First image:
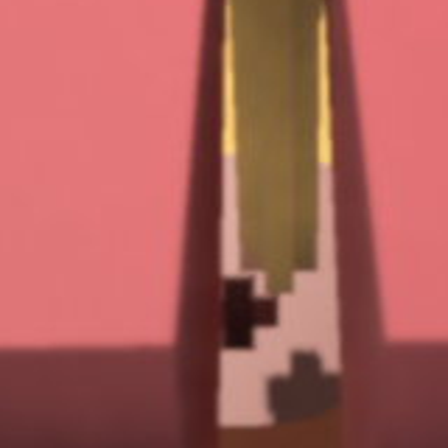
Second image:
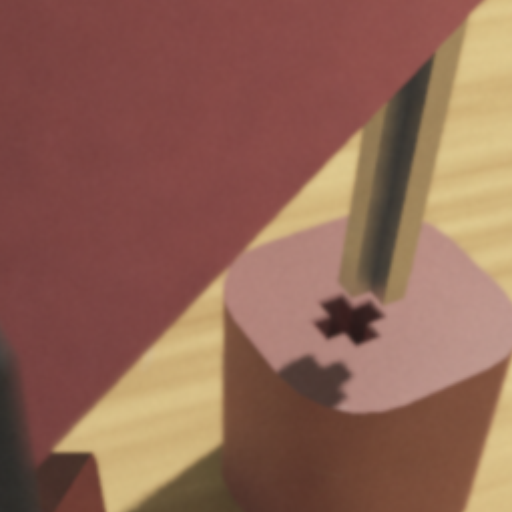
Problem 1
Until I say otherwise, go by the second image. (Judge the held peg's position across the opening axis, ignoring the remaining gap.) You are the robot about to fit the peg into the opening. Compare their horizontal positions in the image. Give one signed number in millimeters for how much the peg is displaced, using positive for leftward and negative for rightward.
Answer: -2 mm

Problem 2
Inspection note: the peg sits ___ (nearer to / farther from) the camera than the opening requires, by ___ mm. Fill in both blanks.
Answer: Nearer to, 4 mm

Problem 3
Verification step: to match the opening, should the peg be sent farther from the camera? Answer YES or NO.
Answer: YES

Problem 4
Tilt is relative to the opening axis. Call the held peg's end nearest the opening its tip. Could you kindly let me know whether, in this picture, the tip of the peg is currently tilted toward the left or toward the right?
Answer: The tip is tilted toward the left.
